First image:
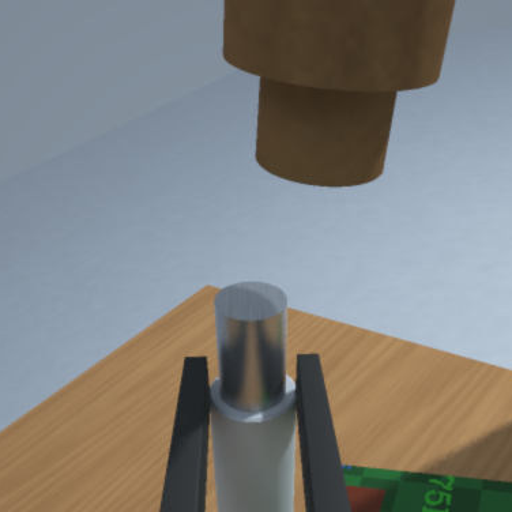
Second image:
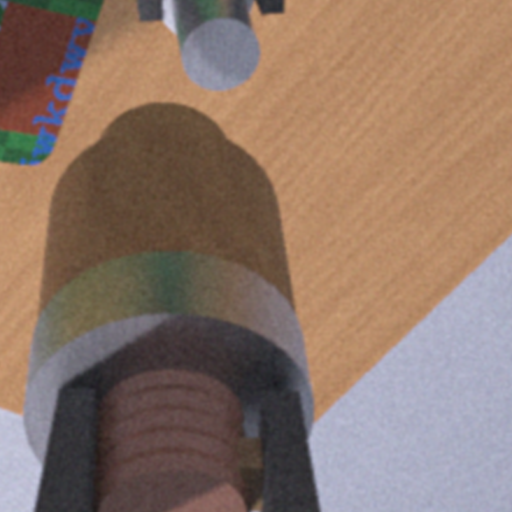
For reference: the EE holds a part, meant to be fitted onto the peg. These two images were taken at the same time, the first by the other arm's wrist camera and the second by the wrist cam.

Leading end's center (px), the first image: x=319, y=162
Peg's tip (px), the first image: x=250, y=300
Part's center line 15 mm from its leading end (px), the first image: x=328, y=85
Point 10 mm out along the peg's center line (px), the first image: x=249, y=259
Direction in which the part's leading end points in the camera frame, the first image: [-0.08, 0.82, 0.56]
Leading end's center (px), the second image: x=163, y=162
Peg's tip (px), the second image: x=221, y=55
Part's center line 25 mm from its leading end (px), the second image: x=165, y=244
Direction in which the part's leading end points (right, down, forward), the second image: [-0.05, -0.67, 0.74]
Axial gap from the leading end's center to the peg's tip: 28.9 mm
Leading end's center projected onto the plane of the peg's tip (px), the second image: x=151, y=85
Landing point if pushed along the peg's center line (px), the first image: x=313, y=285
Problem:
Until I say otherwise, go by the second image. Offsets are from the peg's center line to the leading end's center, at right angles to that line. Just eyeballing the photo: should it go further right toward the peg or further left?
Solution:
It should go further right.
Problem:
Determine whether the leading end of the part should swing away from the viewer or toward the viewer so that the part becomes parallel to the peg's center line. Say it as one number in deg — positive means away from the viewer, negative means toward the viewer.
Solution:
-1
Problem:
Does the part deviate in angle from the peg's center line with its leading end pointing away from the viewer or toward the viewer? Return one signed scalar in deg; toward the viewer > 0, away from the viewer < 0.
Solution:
-1
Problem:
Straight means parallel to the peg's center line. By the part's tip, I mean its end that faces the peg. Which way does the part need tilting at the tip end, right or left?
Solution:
Left
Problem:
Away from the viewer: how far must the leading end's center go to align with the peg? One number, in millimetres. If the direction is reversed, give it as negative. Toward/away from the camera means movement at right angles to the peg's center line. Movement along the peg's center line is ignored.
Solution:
-3.4
